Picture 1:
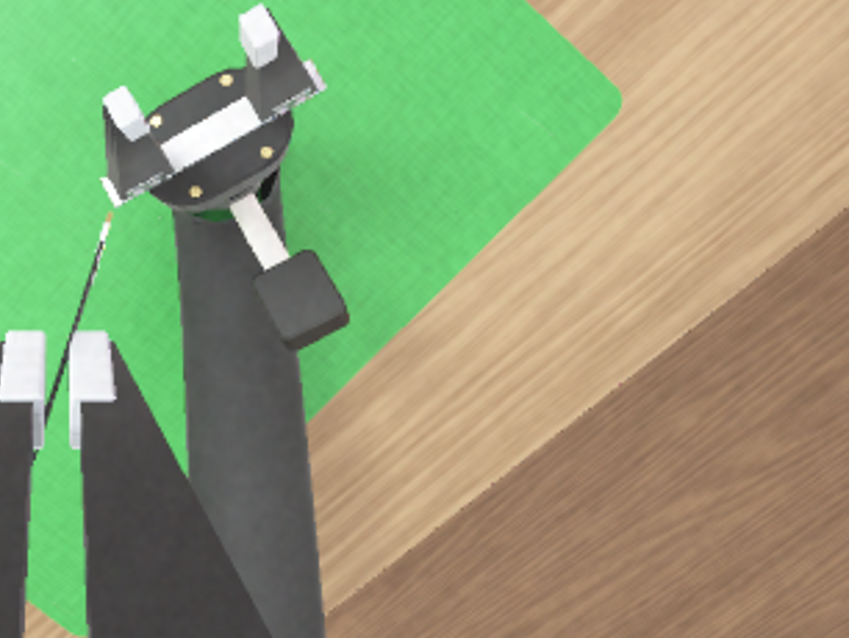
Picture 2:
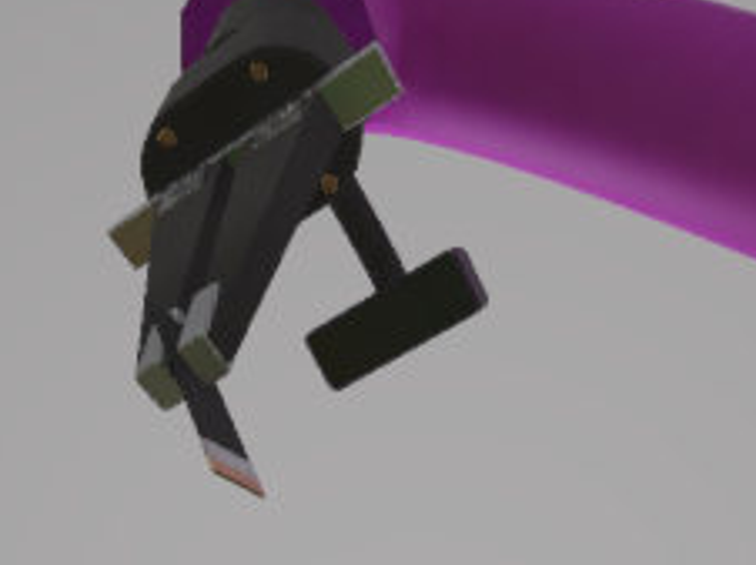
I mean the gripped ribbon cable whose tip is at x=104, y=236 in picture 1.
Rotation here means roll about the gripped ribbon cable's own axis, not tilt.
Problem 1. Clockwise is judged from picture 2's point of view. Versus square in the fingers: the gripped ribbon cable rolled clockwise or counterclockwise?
Counterclockwise
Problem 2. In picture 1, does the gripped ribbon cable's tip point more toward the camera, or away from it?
Away
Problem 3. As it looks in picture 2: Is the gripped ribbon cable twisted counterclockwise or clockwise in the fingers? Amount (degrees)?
Counterclockwise, 10°
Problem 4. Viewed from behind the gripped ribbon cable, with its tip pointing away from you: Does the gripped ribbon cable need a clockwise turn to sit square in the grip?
No
